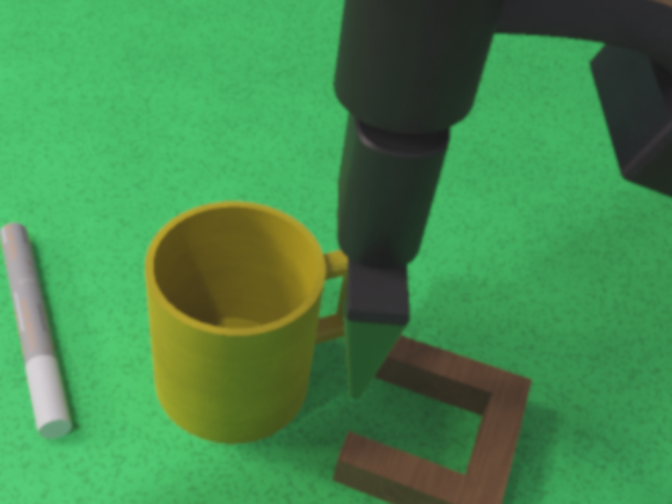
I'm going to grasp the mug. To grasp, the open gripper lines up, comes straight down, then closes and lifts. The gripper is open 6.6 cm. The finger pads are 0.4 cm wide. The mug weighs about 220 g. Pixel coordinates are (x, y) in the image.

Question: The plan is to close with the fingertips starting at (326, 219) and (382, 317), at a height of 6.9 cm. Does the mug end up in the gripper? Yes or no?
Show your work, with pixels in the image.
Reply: Way in: clear.
The fingers overlap it by 0.7 cm from their tips.
Width at the pads: 1.1 cm
Once gripped, the pads press on it head-on.
Weight: about 220 g
Center of mass: (244, 330), 5.4 cm horizontally from the middle of where it's gripped
The pads can hold that.
Answer: Yes
